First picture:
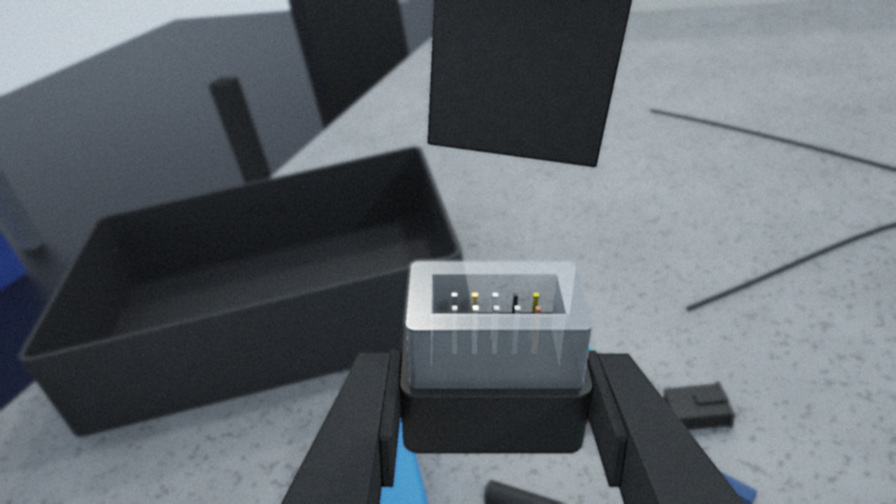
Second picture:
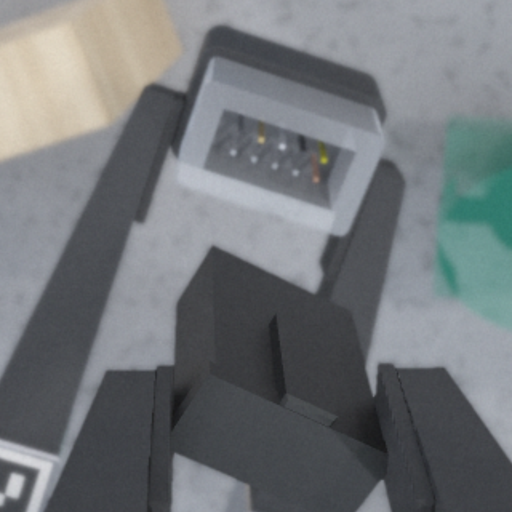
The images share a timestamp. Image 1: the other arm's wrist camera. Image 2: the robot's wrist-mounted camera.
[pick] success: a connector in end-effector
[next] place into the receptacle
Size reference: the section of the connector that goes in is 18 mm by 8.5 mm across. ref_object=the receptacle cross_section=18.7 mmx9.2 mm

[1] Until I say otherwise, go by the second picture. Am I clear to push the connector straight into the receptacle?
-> No. Tilt the connector's back end 3 degrees left, pivoting on its leading end. Roll it 11 degrees counterclockwise, as seen from its back end. Shift the connector 2.1 mm right and 6.8 mm closer to the camera. Then push it straight in.

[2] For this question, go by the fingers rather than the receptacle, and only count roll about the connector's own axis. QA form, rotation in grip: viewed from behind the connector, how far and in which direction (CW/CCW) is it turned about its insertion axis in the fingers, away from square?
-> 29° CW

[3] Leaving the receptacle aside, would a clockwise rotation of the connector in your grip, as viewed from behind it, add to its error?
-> Yes
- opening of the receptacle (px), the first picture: (496, 293)
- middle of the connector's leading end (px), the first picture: (514, 141)
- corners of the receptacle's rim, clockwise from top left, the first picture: (432, 273), (556, 273), (566, 313), (430, 313)
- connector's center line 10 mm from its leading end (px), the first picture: (525, 51)
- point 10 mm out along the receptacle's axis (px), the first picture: (499, 234)
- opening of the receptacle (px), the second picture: (278, 160)
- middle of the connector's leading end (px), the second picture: (263, 305)
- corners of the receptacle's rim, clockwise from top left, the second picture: (223, 108), (356, 152), (331, 211), (202, 169)
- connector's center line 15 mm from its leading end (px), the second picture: (272, 384)
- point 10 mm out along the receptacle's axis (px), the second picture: (279, 190)
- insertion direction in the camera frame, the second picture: [0.04, -0.40, 0.91]
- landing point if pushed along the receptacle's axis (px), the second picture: (263, 206)
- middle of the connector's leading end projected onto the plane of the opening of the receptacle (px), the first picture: (502, 325)

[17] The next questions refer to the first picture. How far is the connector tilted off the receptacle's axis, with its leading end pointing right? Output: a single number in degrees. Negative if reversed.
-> -4

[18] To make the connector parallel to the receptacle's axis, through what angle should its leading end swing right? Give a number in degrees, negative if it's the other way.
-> +4
